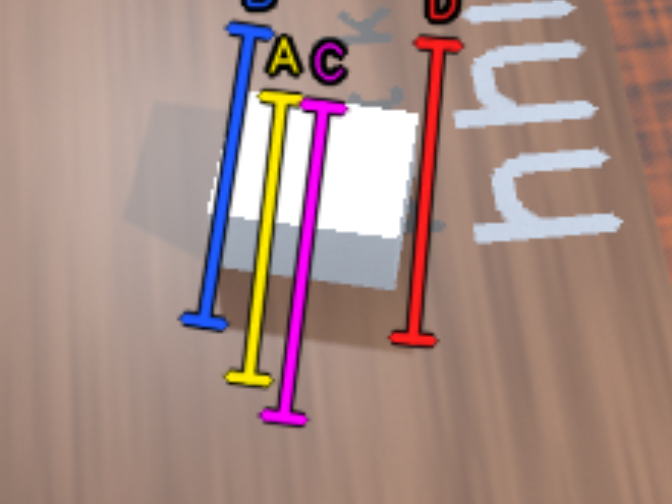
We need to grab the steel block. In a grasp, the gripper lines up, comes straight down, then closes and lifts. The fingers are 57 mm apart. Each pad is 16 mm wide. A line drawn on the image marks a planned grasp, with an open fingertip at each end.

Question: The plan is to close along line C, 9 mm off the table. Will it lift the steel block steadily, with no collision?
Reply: Yes.
